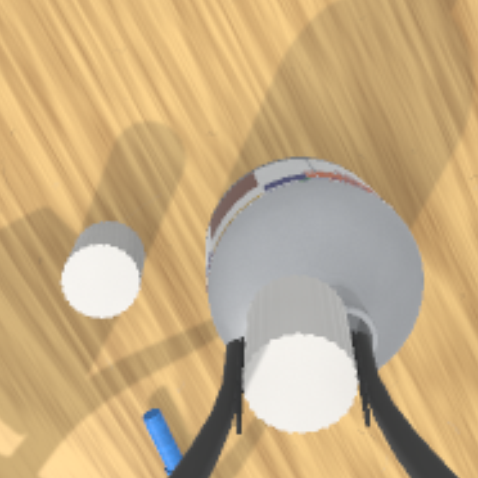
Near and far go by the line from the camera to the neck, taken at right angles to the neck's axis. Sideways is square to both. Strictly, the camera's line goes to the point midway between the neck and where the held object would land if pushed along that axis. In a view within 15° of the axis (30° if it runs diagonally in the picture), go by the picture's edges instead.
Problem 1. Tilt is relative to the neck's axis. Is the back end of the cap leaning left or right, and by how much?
Left, 8°

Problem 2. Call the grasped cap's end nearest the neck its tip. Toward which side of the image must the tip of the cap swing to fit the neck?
Left

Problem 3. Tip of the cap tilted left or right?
Right

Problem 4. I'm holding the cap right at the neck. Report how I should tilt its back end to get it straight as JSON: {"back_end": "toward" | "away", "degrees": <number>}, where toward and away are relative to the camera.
{"back_end": "toward", "degrees": 4}

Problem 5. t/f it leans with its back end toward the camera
false

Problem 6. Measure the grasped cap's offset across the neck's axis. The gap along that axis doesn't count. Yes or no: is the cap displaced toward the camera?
Yes

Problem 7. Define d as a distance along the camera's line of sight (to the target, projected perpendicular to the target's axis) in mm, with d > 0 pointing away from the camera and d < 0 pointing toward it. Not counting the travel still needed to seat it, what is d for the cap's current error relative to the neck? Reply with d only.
-12.1

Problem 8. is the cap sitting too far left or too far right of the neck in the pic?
too far left
